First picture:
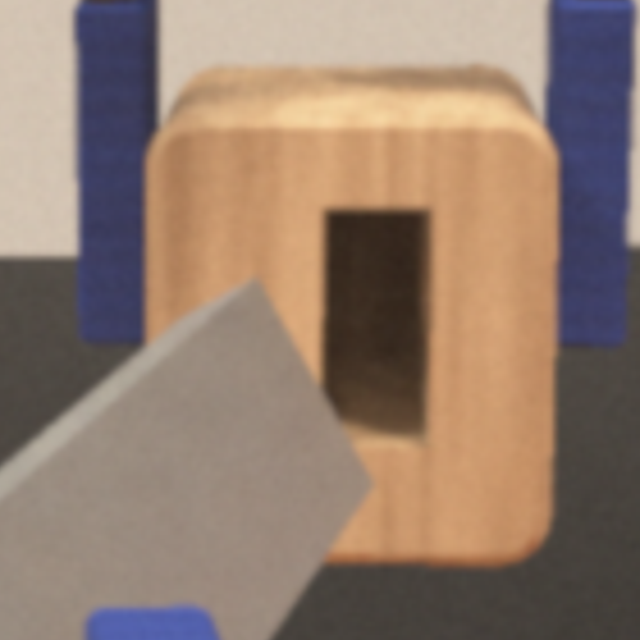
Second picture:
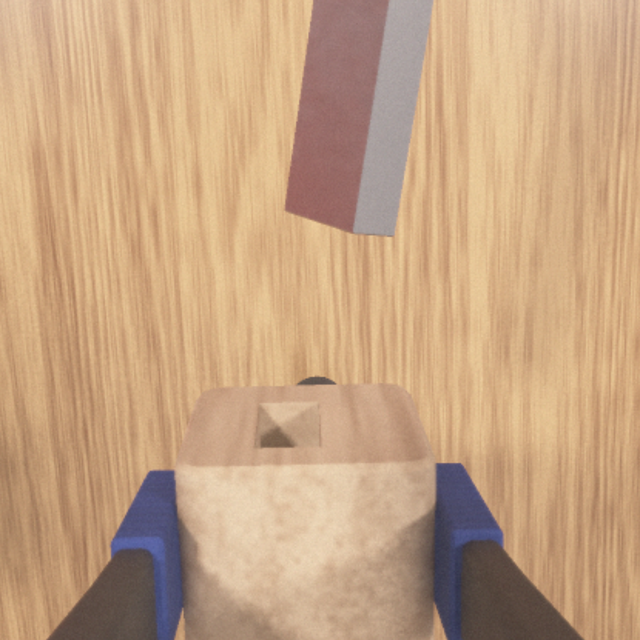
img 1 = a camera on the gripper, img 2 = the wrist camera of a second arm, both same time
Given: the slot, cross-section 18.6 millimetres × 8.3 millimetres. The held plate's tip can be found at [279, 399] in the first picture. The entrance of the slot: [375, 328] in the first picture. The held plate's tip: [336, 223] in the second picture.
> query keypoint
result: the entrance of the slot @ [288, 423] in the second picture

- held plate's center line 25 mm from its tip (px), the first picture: [199, 486]
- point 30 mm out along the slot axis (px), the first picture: [378, 413]
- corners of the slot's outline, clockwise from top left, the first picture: [321, 208], [432, 208], [429, 448], [320, 446]
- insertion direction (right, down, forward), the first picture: [0.14, -0.20, 0.97]
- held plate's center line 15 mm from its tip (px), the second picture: [355, 99]
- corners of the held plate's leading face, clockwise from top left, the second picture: [283, 211], [322, 214], [394, 237], [352, 234]
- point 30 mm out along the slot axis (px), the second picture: [281, 191]
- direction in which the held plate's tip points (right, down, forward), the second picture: [-0.14, 0.96, 0.25]
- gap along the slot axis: 26 mm
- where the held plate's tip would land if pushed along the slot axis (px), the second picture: [339, 422]
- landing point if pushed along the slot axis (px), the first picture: [287, 328]

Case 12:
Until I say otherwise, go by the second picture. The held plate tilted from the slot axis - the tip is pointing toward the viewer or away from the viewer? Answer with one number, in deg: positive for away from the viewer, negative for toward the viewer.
-0.5

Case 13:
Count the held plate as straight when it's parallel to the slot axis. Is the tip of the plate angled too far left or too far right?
Too far left

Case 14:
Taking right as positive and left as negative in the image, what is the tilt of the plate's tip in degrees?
-9.6°

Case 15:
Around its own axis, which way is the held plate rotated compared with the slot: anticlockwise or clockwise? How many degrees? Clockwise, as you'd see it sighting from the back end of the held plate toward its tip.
anticlockwise, 30.1°

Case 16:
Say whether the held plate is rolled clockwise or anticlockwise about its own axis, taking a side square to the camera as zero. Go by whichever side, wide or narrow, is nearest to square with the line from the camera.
anticlockwise

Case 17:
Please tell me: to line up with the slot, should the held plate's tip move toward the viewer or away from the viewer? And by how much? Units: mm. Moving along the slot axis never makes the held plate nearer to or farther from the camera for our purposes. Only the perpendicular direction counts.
0 mm
